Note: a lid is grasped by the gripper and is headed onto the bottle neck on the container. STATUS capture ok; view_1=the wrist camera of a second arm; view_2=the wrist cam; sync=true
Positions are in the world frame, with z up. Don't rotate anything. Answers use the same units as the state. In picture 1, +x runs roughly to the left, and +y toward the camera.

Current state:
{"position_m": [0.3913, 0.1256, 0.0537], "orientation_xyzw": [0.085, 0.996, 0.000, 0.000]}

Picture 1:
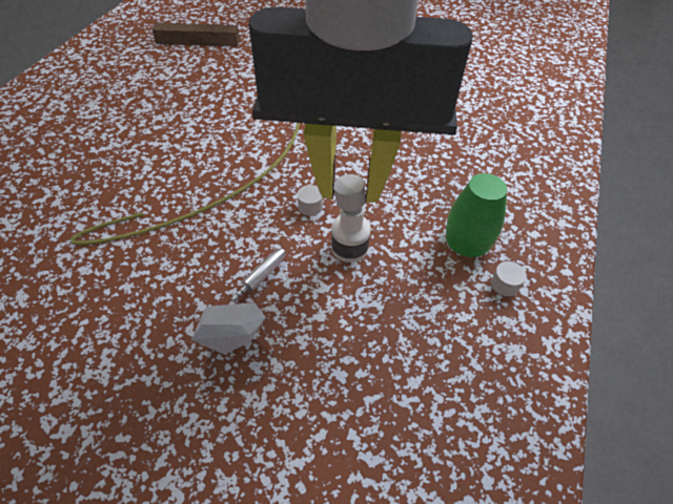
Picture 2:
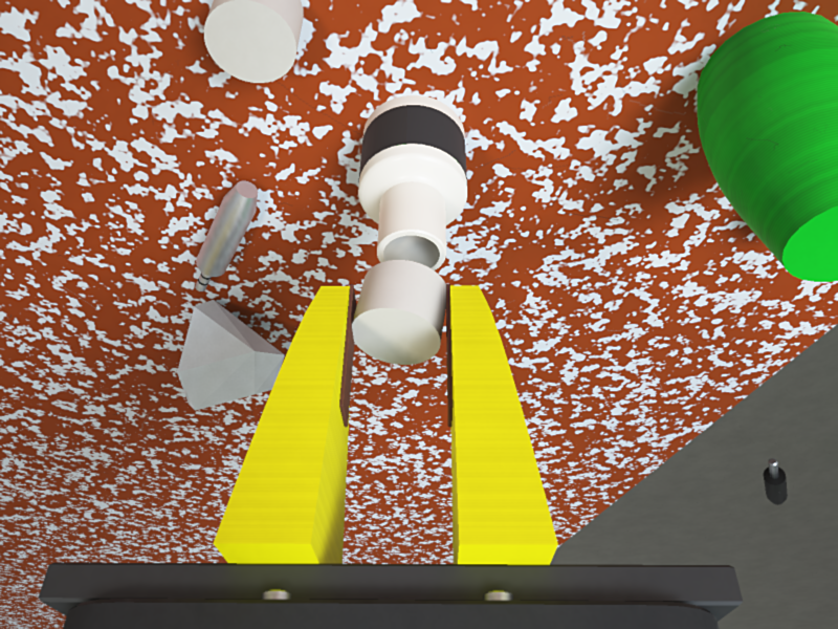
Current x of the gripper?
0.3913
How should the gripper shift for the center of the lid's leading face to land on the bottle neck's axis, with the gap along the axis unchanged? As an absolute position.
[0.3898, 0.1239, 0.0537]
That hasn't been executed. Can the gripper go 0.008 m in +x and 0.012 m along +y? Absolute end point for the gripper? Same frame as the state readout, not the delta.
[0.3993, 0.1376, 0.0537]
